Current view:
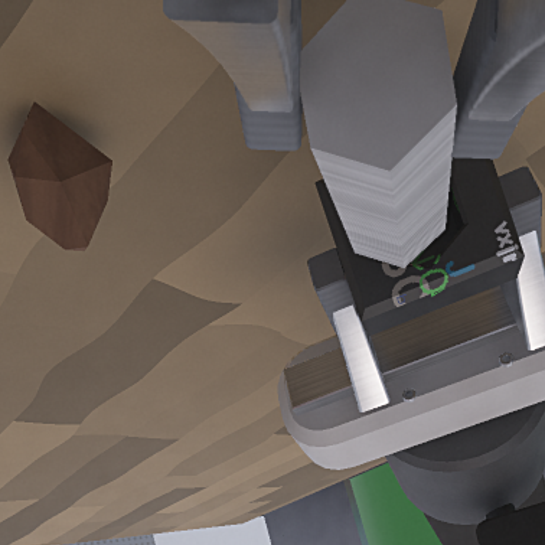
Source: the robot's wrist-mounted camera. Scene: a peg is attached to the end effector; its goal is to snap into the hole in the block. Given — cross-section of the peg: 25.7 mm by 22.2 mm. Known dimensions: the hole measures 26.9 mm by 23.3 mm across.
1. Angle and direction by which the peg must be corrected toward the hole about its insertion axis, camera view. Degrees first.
8° counterclockwise
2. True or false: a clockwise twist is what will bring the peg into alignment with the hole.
False
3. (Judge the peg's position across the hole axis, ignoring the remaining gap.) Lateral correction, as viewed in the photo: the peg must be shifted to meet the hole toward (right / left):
Right
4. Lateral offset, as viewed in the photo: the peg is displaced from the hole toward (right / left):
Left
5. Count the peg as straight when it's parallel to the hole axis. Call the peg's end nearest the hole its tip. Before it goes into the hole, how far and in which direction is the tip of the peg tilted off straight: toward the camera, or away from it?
6° away from the camera
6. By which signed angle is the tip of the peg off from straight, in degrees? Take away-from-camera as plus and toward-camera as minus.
+6°
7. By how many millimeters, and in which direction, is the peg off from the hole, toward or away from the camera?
4.1 mm toward the camera
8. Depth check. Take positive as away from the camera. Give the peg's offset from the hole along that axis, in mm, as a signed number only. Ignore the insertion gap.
-4.1
